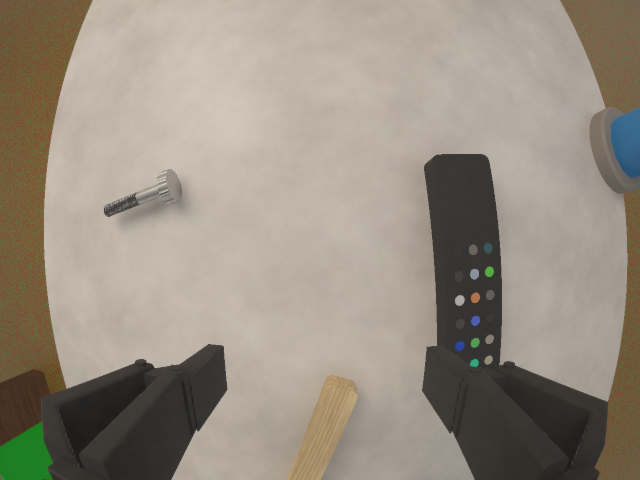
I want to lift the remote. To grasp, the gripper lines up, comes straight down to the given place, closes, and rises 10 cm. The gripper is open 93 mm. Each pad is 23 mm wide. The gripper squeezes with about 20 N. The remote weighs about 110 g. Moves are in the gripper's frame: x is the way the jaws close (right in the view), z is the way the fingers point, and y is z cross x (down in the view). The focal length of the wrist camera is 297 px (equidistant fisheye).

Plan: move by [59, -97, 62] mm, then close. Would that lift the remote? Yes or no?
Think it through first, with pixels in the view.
Open fingertips: [345, 184] and [476, 189]
Their height above the table: 9 mm
Way in: a finger hits the remote at [483, 204].
Answer: No

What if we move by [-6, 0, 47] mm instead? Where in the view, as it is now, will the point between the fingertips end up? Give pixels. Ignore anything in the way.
[314, 341]

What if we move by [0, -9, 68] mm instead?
[325, 319]

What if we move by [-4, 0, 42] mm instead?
[317, 343]

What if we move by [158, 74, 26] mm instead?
[537, 423]

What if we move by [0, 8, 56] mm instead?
[325, 348]

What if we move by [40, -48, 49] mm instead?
[393, 261]

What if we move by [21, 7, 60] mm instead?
[356, 344]

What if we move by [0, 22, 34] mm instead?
[324, 382]
